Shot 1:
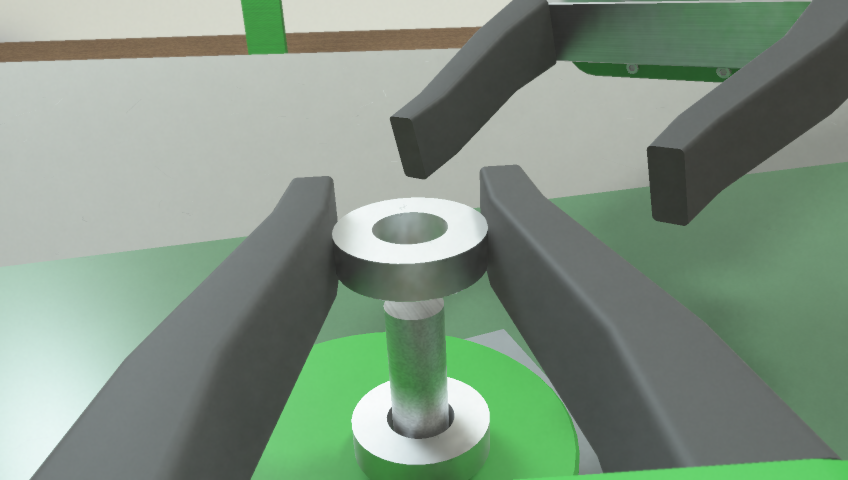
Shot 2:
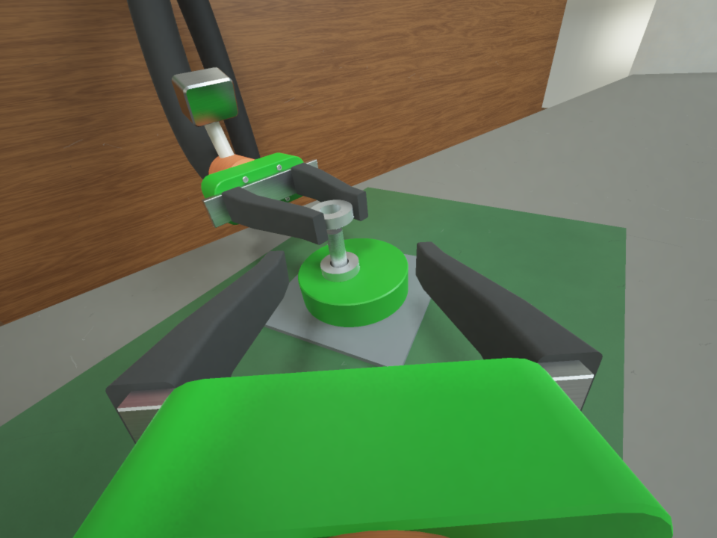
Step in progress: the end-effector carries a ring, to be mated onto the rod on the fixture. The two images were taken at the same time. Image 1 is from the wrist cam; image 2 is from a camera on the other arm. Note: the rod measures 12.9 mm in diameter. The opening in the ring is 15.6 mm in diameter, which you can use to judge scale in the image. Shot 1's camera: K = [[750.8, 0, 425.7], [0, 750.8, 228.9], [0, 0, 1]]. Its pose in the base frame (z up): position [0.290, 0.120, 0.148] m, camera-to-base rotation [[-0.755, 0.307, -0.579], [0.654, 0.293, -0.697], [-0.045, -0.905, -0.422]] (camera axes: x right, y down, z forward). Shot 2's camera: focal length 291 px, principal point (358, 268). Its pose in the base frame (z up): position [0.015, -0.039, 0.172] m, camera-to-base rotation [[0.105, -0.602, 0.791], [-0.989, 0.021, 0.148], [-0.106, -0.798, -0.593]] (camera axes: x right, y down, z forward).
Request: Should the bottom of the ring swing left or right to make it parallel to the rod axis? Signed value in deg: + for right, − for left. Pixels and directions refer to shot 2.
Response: -0.2
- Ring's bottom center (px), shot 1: (412, 264)
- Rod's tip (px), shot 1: (413, 304)
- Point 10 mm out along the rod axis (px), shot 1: (411, 262)
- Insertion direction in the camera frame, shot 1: [0.04, 0.91, 0.42]
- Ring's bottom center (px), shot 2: (332, 219)
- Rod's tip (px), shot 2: (333, 230)
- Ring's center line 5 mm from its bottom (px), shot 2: (331, 213)
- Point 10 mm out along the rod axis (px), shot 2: (331, 218)
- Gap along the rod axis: 9 mm
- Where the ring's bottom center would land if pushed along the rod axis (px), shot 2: (334, 230)
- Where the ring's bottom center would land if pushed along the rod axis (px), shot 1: (414, 302)
